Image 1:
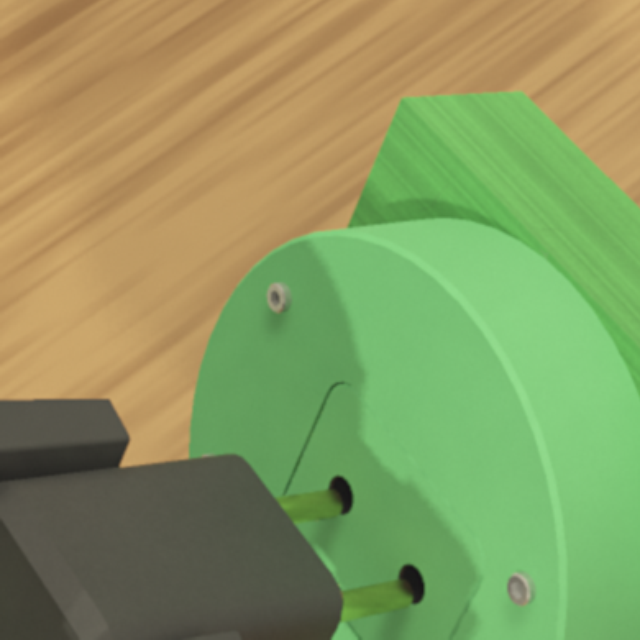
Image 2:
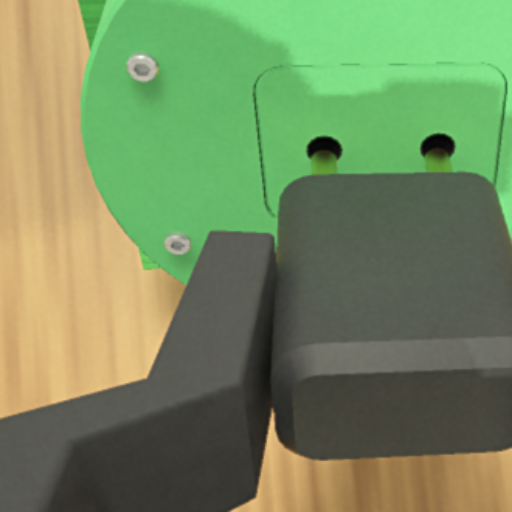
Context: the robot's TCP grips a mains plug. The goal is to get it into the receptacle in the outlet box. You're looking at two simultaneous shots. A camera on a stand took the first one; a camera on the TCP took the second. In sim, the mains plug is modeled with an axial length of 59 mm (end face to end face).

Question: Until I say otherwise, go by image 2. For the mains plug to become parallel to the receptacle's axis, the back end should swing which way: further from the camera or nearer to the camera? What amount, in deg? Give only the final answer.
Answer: further, 6 degrees
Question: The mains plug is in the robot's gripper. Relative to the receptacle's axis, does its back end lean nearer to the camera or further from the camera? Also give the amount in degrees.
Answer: nearer, 6 degrees
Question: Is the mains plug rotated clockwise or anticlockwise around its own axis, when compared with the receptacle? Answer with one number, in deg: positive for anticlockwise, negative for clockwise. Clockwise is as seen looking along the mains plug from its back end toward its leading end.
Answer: -1
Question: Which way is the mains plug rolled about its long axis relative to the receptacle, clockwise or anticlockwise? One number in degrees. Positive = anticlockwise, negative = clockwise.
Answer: -1
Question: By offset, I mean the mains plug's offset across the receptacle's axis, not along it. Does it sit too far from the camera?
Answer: Yes.
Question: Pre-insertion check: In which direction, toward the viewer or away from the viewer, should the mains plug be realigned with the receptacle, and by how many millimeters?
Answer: Toward the viewer, 1.8 mm
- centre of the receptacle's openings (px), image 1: [375, 538]
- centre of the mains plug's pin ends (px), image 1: [369, 547]
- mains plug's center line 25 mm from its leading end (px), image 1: [234, 572]
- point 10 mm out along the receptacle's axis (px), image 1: [321, 553]
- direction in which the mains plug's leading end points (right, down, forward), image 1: [0.61, -0.02, 0.80]
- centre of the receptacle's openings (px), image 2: [381, 149]
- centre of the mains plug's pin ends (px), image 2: [380, 159]
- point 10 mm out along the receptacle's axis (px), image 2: [385, 186]
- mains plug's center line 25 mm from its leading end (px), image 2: [391, 246]
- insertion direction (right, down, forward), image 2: [-0.09, -0.70, 0.71]
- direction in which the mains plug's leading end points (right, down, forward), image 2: [-0.10, -0.62, 0.78]
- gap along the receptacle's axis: 0.3 mm
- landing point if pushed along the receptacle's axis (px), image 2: [380, 157]
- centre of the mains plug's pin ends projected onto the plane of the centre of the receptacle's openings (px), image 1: [371, 546]
